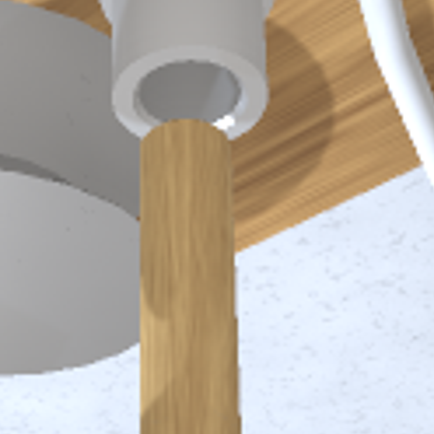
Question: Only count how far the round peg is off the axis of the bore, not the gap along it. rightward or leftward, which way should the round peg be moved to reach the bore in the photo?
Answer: rightward
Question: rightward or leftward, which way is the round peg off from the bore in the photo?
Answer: leftward
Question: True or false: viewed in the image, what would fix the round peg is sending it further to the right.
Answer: True
